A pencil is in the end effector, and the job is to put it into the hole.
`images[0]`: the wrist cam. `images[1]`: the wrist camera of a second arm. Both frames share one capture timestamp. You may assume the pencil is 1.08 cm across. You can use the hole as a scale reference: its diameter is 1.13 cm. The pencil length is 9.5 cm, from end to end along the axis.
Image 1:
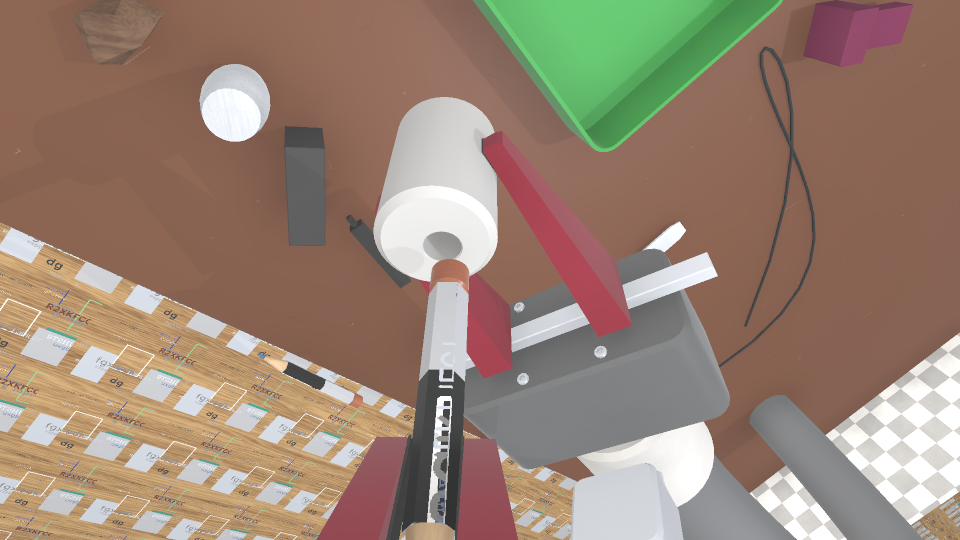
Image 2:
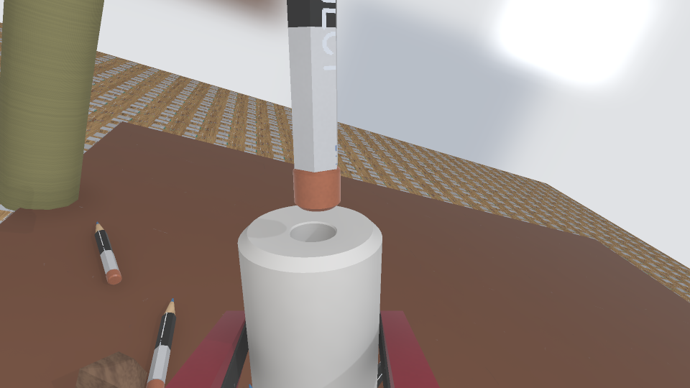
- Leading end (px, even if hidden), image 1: (450, 270)
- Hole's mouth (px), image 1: (442, 247)
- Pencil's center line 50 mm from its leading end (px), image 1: (438, 426)
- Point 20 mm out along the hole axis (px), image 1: (437, 296)
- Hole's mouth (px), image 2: (312, 231)
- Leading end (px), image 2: (317, 204)
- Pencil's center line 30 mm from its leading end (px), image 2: (314, 70)
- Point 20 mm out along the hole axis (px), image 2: (310, 152)
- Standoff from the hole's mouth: 8.2 mm
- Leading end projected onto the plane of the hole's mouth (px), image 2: (318, 236)
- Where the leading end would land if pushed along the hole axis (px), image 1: (452, 251)
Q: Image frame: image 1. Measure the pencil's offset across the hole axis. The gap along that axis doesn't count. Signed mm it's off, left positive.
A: -3.0 mm
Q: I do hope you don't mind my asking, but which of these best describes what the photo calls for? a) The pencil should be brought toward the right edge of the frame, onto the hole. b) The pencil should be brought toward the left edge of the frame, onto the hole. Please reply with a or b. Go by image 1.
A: b
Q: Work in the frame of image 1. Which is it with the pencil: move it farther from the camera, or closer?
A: Move it closer to the camera, 1.3 mm.
